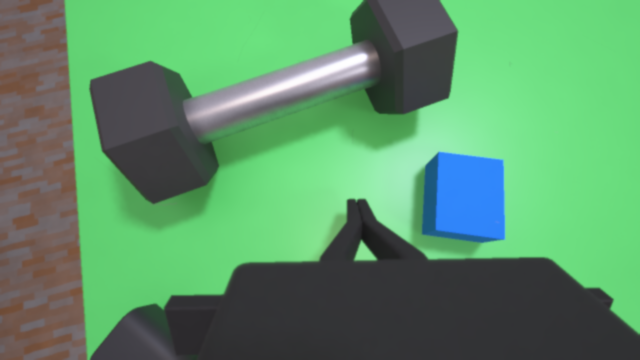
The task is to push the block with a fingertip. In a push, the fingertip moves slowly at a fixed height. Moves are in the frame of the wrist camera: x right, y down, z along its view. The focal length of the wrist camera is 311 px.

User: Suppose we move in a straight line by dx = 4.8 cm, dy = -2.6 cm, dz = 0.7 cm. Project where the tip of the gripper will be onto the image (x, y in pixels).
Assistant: (441, 162)

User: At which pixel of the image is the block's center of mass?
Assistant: (461, 198)

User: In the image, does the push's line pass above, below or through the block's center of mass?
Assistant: Above it

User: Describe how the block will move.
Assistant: It slides, and turns clockwise by about 20° (seen from above).

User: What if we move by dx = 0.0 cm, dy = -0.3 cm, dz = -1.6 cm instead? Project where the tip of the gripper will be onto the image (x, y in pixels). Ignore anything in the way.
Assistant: (360, 205)

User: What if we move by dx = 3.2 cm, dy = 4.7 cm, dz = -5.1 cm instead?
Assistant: (457, 348)

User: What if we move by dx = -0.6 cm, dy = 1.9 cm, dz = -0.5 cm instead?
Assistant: (346, 247)
